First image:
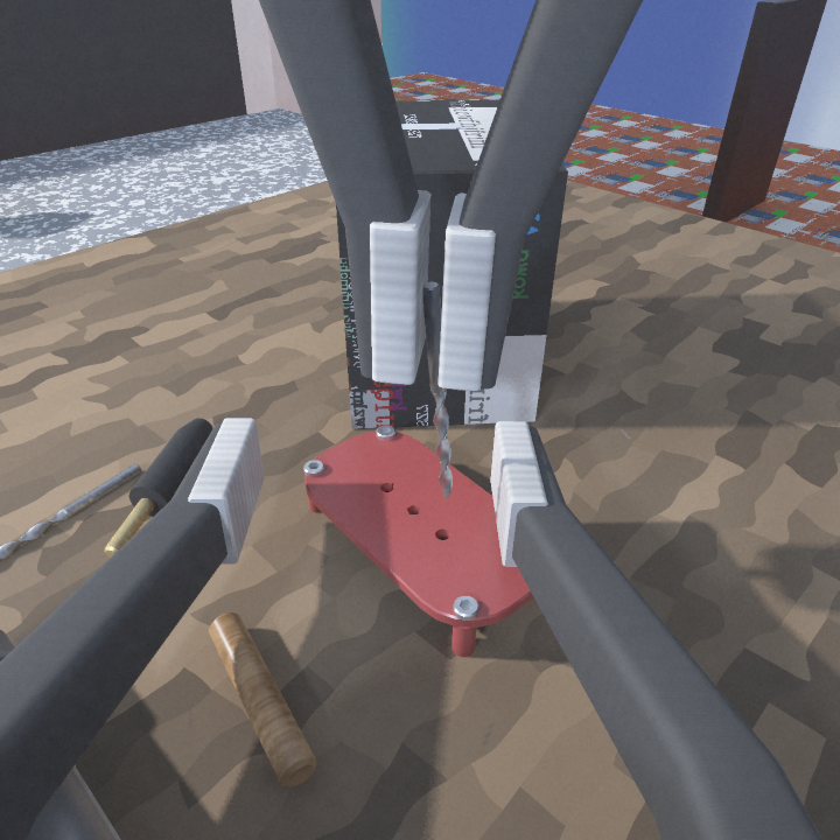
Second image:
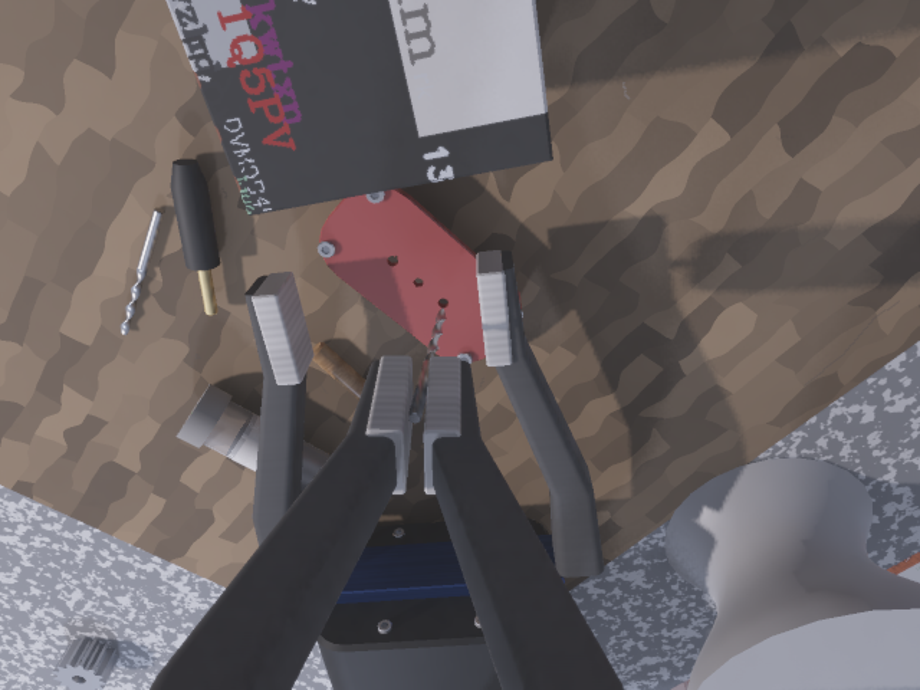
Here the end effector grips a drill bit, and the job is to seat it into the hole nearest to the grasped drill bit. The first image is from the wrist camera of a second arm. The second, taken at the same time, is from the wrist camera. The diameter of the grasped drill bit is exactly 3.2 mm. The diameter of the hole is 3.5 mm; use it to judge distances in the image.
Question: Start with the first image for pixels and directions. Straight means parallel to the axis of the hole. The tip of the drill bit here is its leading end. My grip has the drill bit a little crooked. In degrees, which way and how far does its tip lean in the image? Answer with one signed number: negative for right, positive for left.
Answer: -5°

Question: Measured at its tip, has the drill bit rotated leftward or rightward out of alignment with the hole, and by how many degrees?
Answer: Rightward, 5°

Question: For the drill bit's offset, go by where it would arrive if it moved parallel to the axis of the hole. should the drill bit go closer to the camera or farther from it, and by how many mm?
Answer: closer to the camera, 2.4 mm
